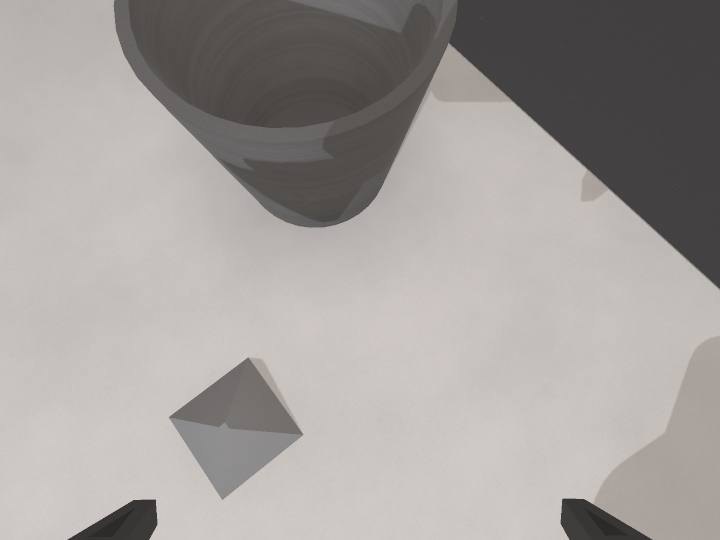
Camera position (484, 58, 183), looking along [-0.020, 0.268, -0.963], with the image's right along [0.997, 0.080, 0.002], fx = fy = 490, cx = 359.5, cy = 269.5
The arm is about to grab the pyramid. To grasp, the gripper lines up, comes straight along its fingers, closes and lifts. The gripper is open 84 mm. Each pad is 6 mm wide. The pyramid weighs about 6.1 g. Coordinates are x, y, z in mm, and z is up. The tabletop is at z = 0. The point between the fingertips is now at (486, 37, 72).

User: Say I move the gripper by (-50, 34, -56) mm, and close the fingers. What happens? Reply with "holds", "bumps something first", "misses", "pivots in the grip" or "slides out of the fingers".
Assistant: misses
